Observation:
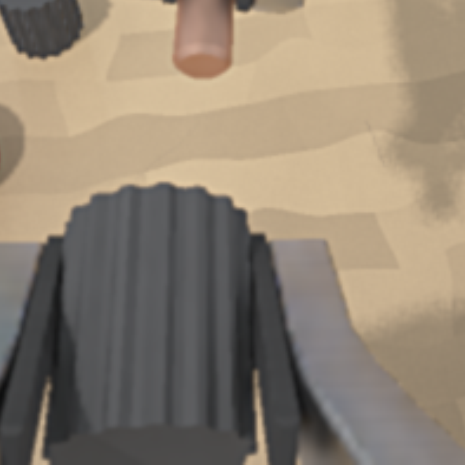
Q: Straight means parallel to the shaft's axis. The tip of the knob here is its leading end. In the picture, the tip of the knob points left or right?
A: left
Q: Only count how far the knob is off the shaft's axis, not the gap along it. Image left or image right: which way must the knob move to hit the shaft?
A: Image right
